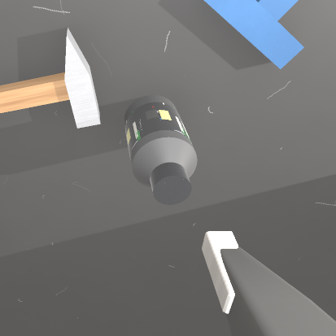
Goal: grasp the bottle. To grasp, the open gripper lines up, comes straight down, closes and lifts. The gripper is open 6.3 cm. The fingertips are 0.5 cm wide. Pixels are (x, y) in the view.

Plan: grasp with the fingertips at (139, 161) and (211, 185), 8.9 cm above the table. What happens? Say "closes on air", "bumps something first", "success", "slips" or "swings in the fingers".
success
